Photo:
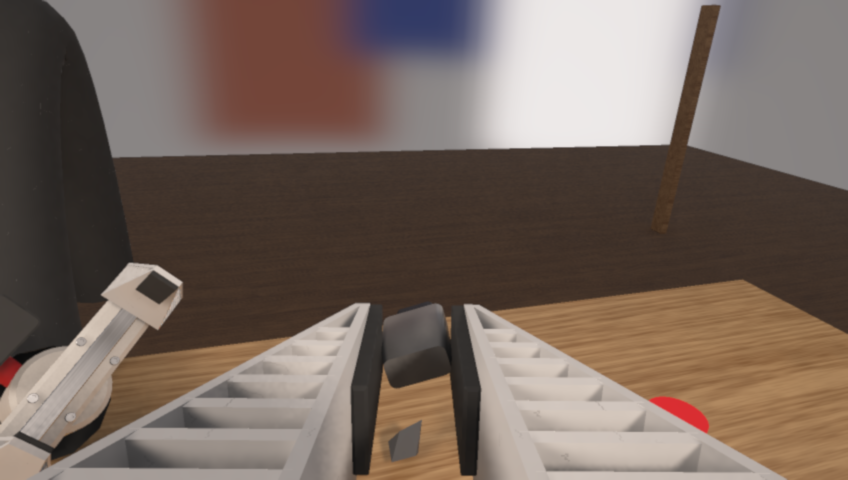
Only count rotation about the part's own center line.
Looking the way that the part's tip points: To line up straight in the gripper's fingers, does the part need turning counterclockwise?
No
